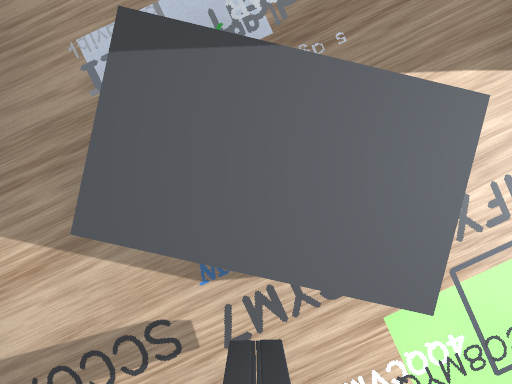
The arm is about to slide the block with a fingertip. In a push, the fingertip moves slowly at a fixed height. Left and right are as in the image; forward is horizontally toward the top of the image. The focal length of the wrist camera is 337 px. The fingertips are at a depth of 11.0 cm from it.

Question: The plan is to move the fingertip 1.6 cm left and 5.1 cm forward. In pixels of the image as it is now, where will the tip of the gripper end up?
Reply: (205, 198)

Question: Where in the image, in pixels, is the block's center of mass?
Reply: (273, 167)

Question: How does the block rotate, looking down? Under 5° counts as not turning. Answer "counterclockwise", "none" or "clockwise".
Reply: clockwise
